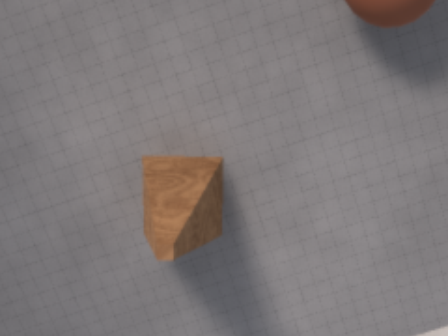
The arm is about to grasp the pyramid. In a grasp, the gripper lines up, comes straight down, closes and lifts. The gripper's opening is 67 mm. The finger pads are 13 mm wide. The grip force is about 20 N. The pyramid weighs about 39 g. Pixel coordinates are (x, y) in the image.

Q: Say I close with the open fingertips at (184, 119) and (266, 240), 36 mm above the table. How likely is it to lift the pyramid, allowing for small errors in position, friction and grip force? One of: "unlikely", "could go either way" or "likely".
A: unlikely
